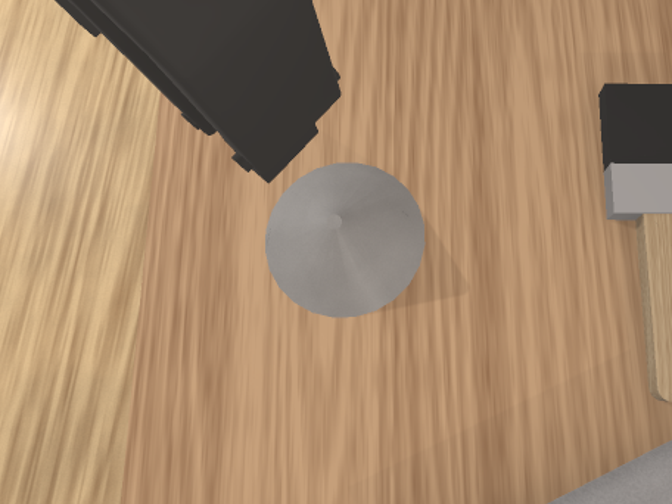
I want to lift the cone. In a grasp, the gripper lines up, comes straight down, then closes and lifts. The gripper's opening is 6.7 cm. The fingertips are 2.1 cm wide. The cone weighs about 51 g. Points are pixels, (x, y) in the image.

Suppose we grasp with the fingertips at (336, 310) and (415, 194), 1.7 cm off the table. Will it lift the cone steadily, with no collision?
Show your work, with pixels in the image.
Way in: clear.
The fingers overlap it by 0.6 cm from their tips.
They meet a corner or a slope.
That's too steep for friction to hold.
Answer: No
